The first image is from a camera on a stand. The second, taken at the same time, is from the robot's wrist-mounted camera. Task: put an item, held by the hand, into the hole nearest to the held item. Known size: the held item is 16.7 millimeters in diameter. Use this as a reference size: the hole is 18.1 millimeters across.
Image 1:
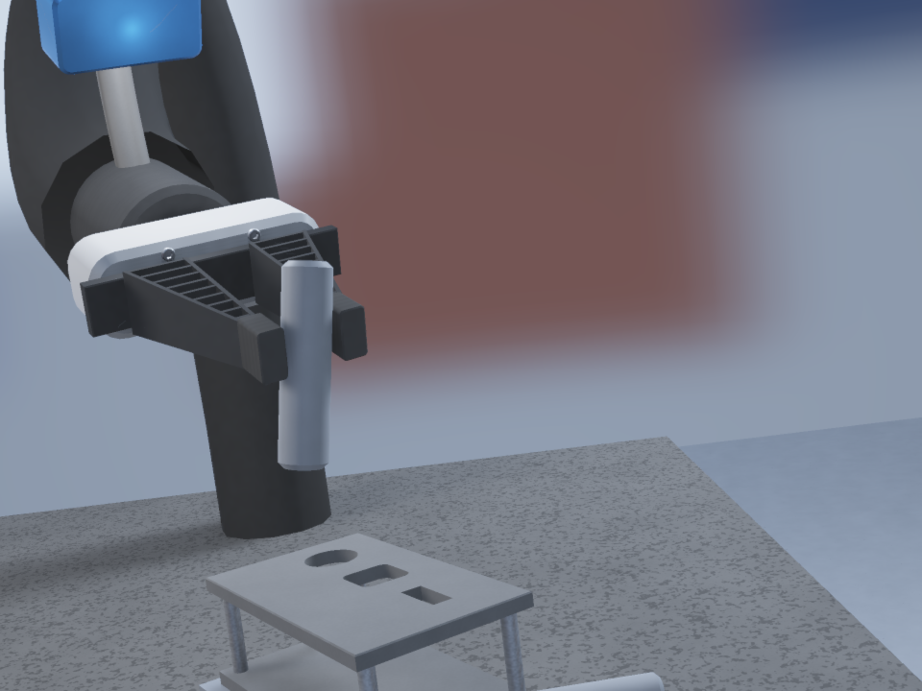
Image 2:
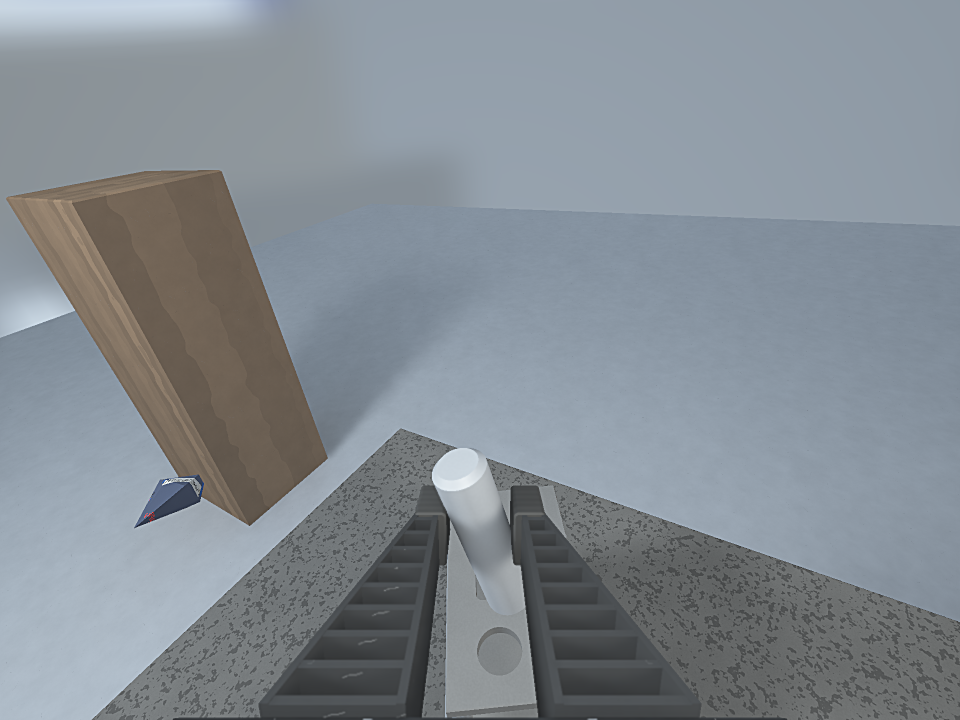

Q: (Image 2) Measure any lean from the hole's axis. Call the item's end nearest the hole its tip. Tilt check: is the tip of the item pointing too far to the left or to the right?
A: right
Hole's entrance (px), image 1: (331, 558)
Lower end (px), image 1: (303, 467)
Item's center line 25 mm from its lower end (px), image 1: (305, 391)
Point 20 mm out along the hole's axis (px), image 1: (323, 500)
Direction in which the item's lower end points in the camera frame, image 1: [-0.02, 1.00, 0.03]
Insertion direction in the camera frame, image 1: [0.12, 0.99, 0.12]
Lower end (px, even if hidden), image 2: (510, 594)
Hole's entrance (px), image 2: (499, 650)
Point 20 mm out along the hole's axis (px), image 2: (495, 622)
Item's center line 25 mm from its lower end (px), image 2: (493, 553)
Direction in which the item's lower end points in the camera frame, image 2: [0.26, 0.82, 0.50]
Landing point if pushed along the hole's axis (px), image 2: (515, 642)
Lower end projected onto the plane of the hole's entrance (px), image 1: (316, 564)
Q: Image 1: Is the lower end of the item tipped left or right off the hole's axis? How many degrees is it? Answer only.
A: 9 deg left
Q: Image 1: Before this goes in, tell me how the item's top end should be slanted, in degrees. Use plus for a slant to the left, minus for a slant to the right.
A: +9°
